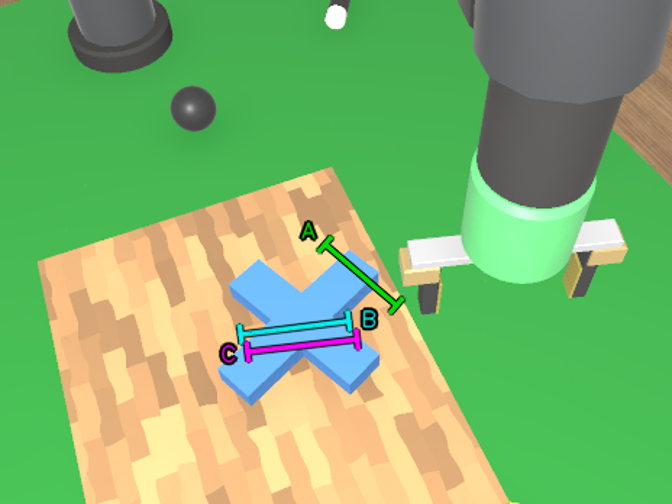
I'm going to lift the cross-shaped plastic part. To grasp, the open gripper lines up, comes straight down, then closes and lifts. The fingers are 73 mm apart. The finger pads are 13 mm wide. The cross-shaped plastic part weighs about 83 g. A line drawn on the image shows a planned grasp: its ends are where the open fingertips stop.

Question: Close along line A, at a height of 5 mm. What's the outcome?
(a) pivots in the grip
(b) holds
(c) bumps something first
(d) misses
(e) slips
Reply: b
